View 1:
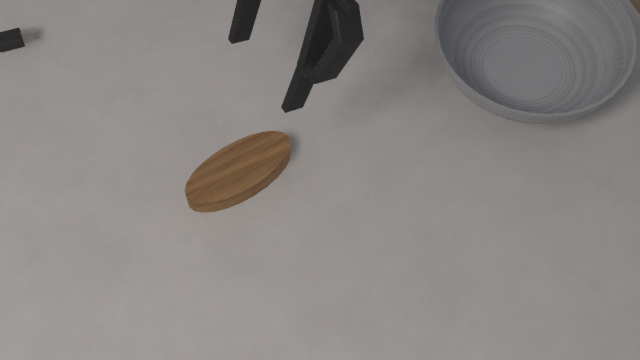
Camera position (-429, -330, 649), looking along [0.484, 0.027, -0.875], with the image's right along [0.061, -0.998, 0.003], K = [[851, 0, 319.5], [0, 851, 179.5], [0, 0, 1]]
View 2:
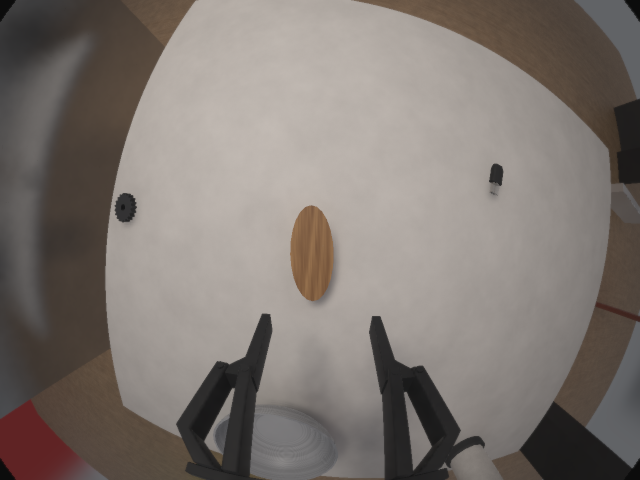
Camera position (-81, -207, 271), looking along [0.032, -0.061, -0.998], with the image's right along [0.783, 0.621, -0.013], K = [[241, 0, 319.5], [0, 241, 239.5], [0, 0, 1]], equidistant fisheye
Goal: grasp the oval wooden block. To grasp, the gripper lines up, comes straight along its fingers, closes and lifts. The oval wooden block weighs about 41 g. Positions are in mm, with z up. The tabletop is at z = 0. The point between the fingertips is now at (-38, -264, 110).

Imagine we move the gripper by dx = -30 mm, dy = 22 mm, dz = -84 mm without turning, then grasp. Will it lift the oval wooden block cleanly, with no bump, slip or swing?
No

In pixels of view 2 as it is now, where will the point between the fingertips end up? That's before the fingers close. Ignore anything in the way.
(312, 258)

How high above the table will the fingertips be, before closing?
26 mm

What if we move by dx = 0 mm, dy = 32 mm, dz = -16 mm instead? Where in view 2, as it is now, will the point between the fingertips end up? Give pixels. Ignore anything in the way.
(347, 285)

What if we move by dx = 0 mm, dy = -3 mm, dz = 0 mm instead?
(317, 328)

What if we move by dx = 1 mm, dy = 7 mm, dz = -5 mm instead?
(328, 315)

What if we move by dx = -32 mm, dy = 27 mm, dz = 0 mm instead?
(309, 269)
